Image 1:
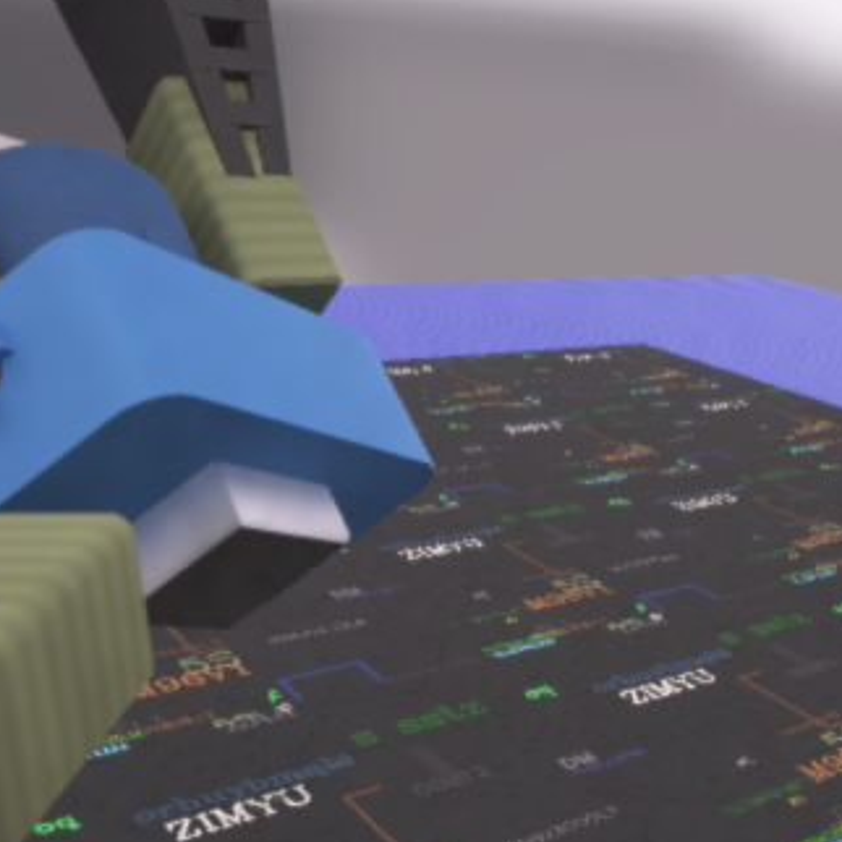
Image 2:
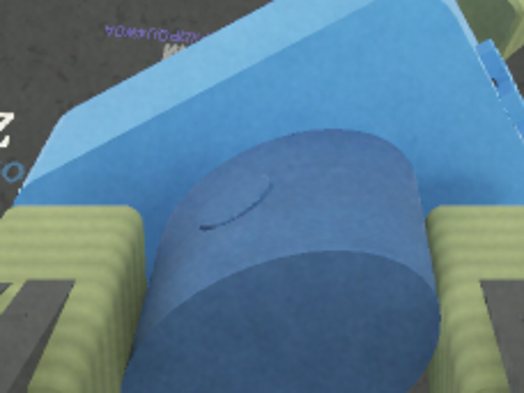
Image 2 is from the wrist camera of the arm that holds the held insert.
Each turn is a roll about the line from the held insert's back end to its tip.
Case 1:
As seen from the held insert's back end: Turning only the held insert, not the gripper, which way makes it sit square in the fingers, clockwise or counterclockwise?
clockwise
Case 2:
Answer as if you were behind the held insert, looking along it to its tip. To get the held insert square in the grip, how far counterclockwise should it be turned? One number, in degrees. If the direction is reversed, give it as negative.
-29
